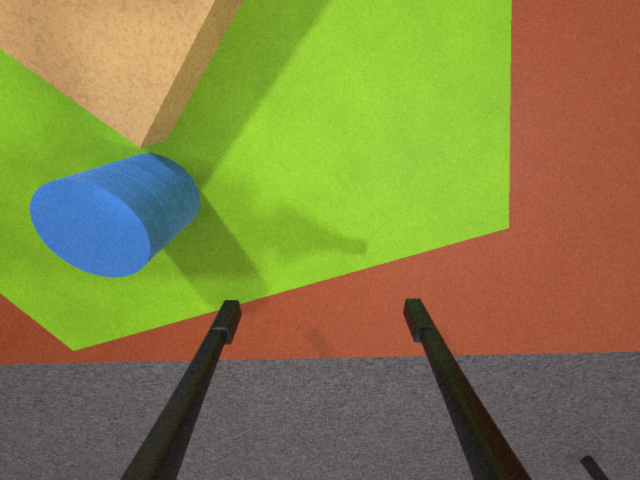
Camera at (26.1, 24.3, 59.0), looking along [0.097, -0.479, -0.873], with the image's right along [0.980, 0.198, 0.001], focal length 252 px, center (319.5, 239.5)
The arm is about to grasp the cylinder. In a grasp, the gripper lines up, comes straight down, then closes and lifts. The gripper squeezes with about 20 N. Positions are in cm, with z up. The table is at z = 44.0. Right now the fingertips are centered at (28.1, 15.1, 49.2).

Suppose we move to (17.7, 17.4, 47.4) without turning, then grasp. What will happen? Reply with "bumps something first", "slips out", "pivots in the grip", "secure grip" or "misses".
secure grip

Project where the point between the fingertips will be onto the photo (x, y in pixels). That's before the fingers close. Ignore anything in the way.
(128, 215)
